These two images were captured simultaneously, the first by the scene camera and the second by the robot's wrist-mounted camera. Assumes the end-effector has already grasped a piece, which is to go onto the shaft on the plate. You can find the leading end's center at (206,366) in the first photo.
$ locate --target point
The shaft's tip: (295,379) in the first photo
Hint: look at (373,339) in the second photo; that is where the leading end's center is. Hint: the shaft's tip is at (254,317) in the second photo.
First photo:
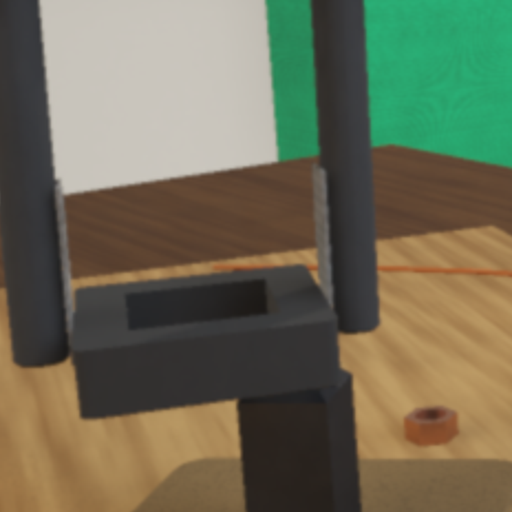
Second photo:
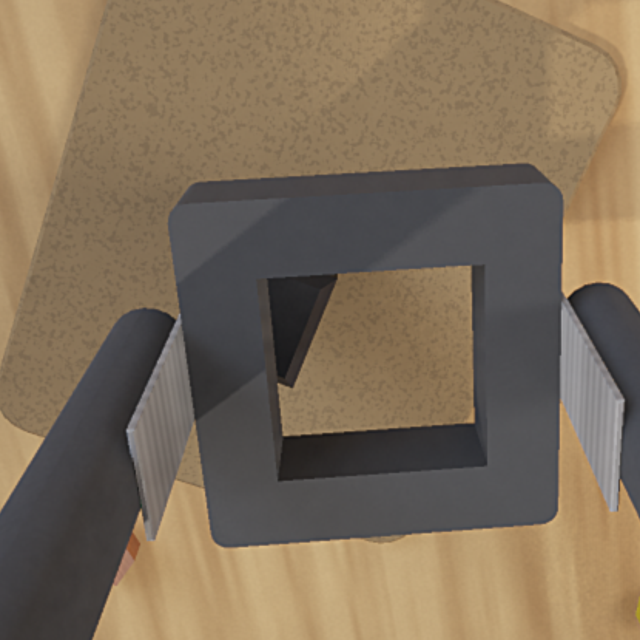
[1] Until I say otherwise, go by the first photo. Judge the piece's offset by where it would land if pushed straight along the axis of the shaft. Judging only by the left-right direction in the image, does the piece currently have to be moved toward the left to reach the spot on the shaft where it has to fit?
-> No
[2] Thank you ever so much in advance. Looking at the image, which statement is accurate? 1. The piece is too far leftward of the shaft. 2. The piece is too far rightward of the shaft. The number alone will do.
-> 1
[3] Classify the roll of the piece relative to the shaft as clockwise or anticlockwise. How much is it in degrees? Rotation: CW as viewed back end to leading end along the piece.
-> anticlockwise, 25 degrees
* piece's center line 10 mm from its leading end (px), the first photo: (202,321)
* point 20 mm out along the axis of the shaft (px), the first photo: (288,290)
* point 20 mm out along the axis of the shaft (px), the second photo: (241,367)
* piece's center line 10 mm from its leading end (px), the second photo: (376,365)
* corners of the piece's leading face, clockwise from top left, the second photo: (182,182), (541,161), (538,475), (223,499)
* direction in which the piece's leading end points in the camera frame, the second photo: [-0.07, -0.36, 0.93]
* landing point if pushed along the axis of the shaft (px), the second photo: (372,329)
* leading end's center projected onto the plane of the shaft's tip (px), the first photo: (208,386)
